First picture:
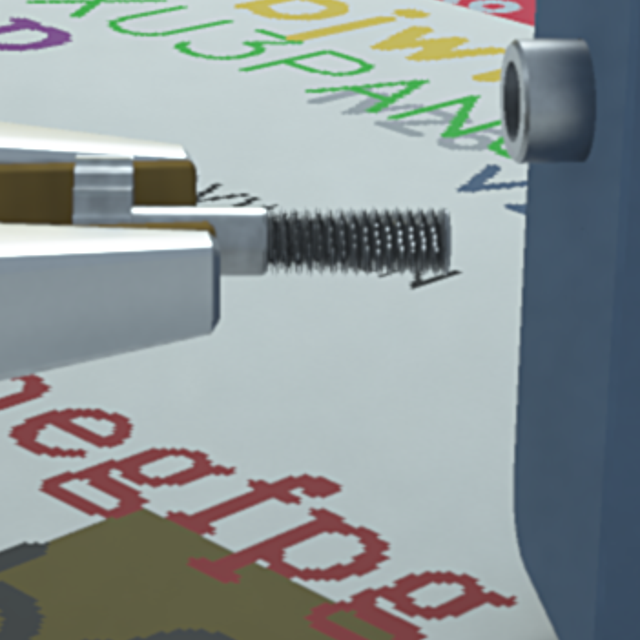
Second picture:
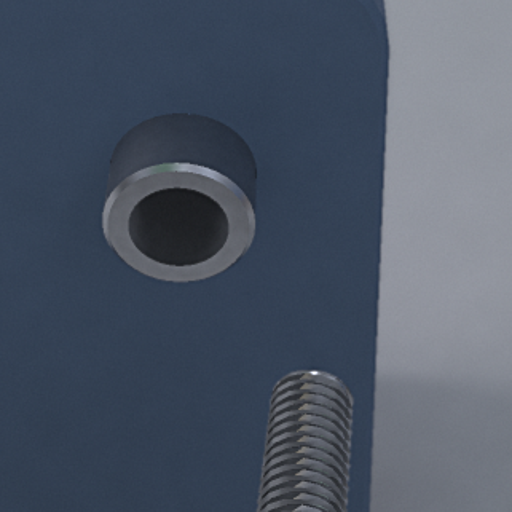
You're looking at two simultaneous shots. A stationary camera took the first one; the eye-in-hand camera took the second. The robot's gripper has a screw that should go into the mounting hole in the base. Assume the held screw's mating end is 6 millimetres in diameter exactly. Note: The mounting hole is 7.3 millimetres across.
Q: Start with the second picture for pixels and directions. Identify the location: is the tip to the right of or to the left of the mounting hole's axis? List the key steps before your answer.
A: Tip at [312, 398], mounting hole at [178, 227]
Gap along the axis ≈ 7.3 mm
Pushed straight in, it lands at [310, 325]
Its miss has a component of 134.2 px to the right
Scale that way ≈ 13.59 px/mm
Offset = 134.2 / 13.59 = 9.9 mm
Answer: right
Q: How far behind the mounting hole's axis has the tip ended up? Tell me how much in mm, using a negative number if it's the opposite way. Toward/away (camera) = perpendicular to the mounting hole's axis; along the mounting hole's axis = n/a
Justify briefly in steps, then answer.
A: The second picture: tip at [312, 398], mounting hole at [178, 227]
The first picture: tip at [447, 241], mounting hole at [511, 101]
Let g be the gap along the axis, d the offset away from the second picture's camera, and s the offset to the right in the second picture
s ≈ 9.9 mm
In the second picture it looks 11.2 mm out along the axis: 0.65 g + 0.76 d - 0.05 s = 11.2
In the first picture it looks 5.7 mm out along the axis: 0.98 g + 0.07 d - 0.2 s = 5.7
Solving: g = 7.2 mm, d = 9.3 mm
Answer: 9.3
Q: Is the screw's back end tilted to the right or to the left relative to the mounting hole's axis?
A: left
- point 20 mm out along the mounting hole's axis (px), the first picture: [284, 105]
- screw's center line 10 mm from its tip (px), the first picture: [329, 241]
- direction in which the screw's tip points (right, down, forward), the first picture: [0.98, 0.01, 0.22]
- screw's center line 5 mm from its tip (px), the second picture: [307, 452]
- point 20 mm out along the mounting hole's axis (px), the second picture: [160, 441]
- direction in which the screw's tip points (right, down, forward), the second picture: [0.09, -0.49, 0.87]
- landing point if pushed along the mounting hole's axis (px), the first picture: [530, 238]
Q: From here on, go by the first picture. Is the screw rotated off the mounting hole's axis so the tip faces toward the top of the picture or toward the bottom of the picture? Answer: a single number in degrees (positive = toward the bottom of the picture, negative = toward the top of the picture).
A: 2
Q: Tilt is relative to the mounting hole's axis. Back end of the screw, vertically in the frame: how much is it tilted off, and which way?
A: 2°, up
